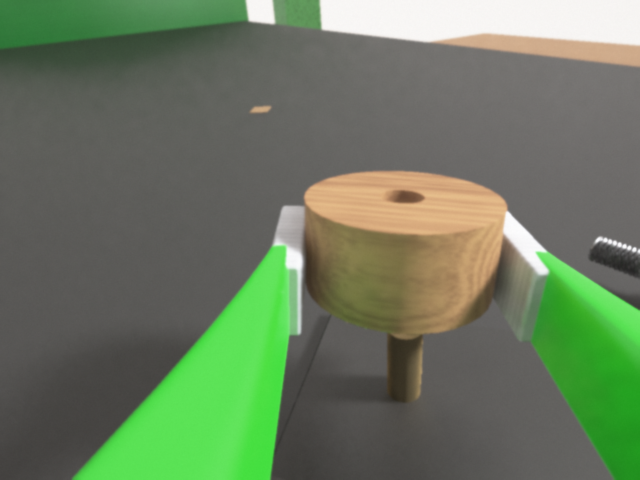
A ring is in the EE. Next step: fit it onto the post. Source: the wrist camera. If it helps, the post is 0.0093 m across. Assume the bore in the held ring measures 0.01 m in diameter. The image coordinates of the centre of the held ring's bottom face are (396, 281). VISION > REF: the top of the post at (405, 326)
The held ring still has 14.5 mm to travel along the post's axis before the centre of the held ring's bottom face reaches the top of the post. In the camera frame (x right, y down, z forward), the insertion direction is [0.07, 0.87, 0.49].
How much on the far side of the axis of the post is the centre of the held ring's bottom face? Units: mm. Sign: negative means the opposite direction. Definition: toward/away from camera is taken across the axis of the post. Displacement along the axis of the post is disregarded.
-0.5
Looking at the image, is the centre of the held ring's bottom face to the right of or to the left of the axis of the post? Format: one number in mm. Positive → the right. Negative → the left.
-2.4
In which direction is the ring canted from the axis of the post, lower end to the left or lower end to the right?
Left
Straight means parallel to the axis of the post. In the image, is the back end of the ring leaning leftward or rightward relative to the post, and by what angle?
Rightward, 2.9°
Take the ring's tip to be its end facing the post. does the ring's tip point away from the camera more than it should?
no
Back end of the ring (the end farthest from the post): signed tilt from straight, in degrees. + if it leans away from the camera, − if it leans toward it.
7.5°
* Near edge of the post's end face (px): (404, 339)
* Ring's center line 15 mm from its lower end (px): (400, 224)
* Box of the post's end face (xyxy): [386, 314, 423, 339]
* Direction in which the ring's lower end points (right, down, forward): [0.00, 0.93, 0.38]
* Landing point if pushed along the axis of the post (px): (395, 327)
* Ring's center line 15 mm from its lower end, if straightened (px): (396, 227)
